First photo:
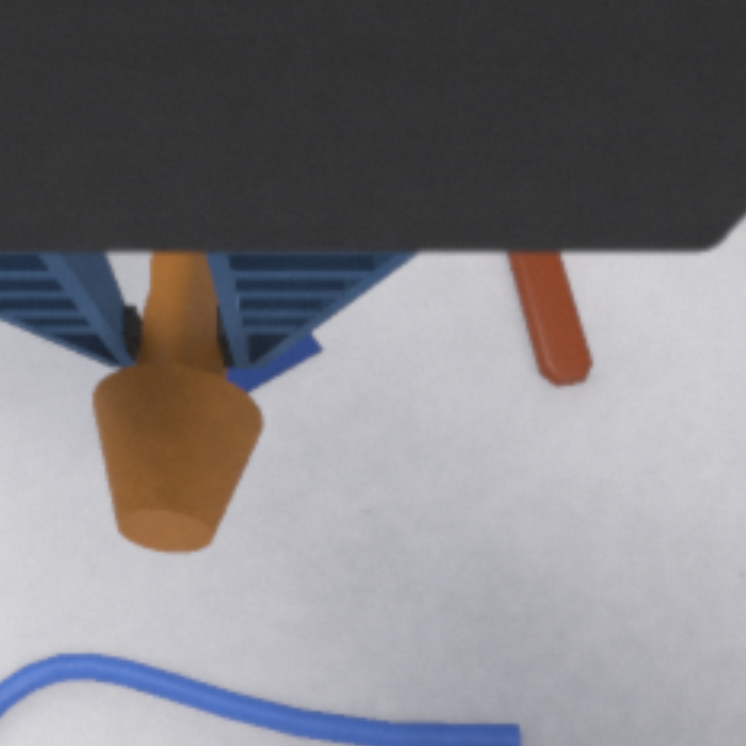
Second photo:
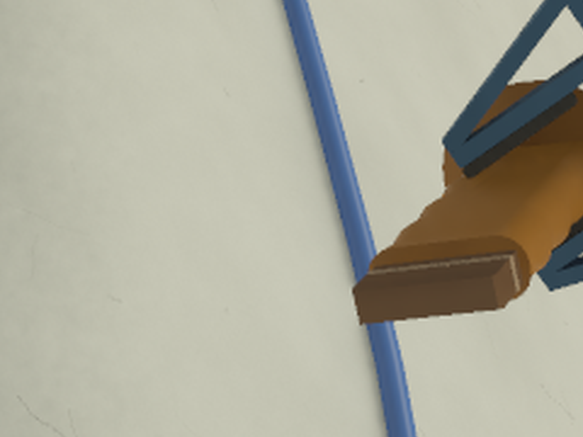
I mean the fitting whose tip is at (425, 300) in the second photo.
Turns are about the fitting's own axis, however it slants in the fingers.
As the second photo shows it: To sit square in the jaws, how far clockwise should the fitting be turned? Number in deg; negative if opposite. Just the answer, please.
-25
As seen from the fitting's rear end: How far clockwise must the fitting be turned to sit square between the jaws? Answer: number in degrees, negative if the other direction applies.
25
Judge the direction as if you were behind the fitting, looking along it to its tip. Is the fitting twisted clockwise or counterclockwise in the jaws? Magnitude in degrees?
Counterclockwise, 25 deg
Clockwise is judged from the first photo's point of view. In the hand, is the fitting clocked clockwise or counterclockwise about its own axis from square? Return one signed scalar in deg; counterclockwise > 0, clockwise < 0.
25
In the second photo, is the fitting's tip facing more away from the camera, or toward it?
Toward
